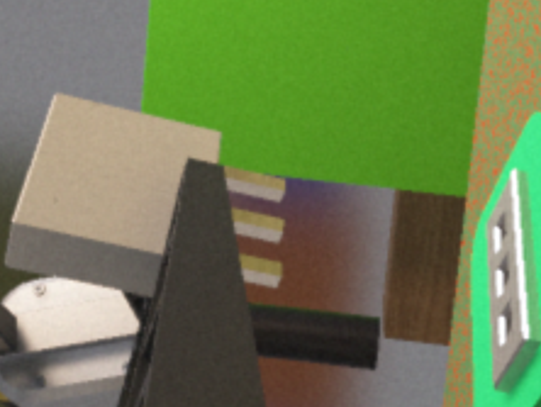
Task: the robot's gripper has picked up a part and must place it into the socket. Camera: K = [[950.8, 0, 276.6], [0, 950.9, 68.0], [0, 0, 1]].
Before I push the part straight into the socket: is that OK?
Not yet. Tilt the part's back end 8° away from the camera, pivoting on its leading end. Twist it 4° clockwise, as seen from its back end. Then guide it straight in.

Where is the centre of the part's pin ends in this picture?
(280, 231)

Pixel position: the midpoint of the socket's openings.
(502, 274)

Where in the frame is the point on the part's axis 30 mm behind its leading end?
(73, 184)

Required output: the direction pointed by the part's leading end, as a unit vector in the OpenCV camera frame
[0.96, 0.24, 0.15]

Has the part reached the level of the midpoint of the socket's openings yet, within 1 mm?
No

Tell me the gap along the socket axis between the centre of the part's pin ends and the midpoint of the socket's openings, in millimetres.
32 mm
